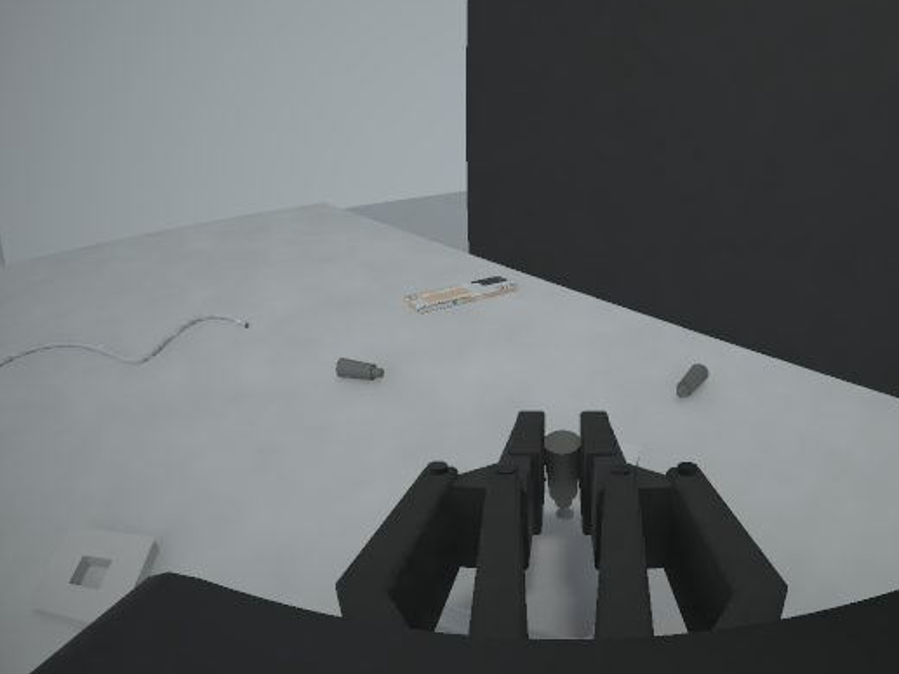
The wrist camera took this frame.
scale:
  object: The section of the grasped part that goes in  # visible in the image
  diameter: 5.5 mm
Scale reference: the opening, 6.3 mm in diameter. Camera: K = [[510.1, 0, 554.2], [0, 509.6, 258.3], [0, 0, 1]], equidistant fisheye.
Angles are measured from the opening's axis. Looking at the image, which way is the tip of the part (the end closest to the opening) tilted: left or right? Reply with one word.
right
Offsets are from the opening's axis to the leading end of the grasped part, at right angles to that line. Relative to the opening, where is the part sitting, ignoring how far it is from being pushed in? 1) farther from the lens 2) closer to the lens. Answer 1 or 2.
2
